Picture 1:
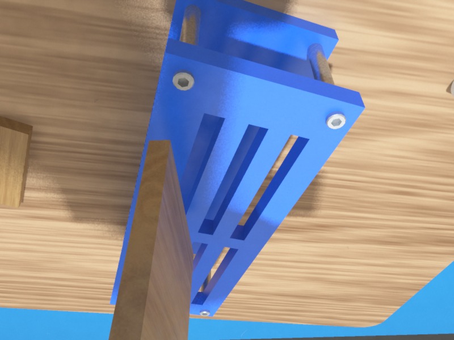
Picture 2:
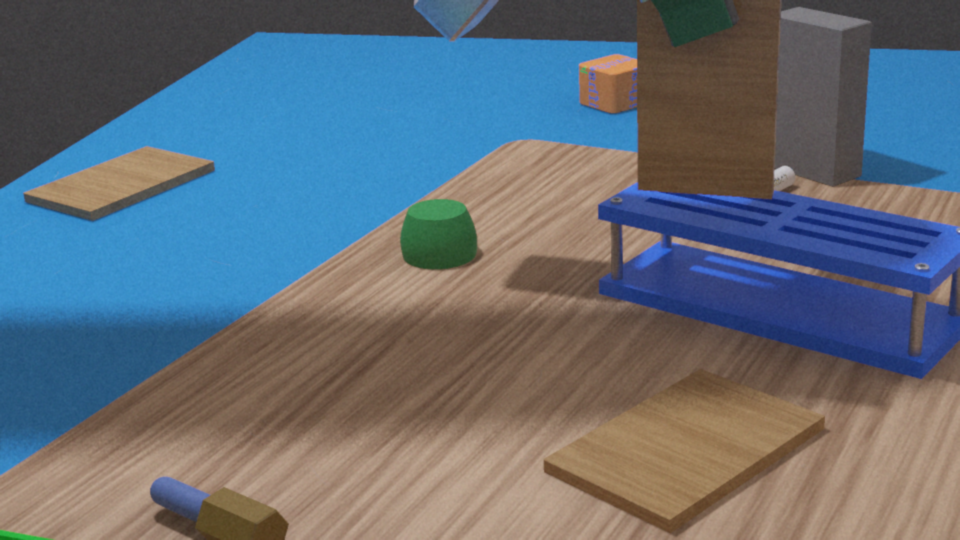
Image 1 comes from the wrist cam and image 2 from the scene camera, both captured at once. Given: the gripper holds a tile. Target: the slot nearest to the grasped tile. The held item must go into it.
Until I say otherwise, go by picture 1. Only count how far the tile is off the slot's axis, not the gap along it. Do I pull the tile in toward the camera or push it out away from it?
Pull it in toward the camera, 1 mm.

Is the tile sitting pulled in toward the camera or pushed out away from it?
Pushed out away from the camera, 1 mm.

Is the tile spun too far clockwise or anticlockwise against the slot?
anticlockwise

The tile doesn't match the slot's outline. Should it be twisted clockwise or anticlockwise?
clockwise

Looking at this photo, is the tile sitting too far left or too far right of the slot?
It's sitting too far left.

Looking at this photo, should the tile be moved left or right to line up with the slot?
It should be moved right.

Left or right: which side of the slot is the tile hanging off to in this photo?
left
